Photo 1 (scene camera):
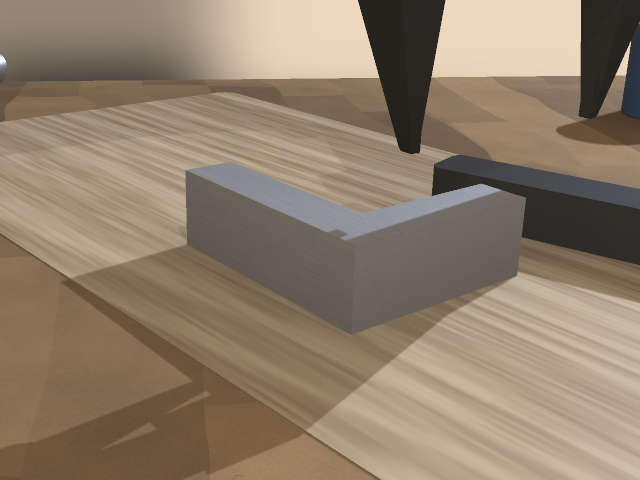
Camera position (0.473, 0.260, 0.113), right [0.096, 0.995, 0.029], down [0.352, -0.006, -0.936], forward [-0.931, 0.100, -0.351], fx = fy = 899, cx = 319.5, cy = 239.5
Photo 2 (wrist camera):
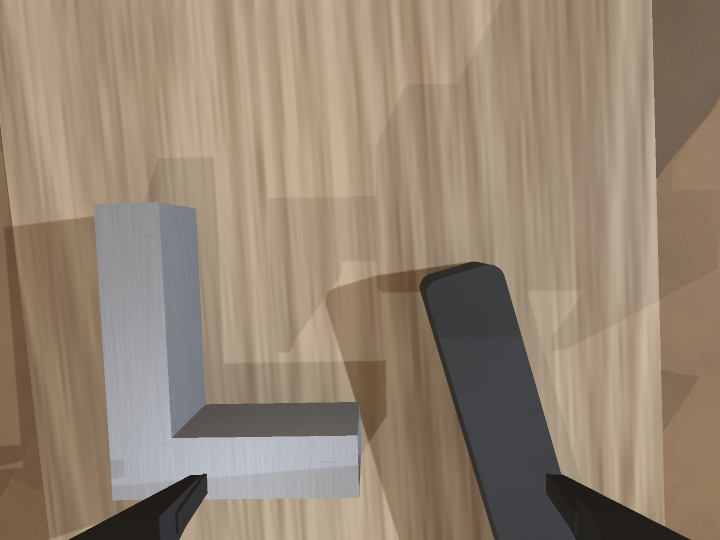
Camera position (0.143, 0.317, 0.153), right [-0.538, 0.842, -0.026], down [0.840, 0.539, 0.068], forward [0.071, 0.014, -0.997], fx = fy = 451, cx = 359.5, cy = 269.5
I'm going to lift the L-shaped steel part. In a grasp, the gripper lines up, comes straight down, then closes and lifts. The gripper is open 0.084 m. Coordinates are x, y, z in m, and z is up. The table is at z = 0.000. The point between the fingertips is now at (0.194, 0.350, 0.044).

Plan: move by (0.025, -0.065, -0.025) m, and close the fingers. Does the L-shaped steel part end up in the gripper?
Yes

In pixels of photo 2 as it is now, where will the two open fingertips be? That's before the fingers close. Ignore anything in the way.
(16, 394) and (287, 392)

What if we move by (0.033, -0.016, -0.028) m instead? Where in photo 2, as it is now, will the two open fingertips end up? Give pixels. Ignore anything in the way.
(143, 492) and (408, 493)

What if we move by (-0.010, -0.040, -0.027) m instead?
(146, 340) and (420, 338)
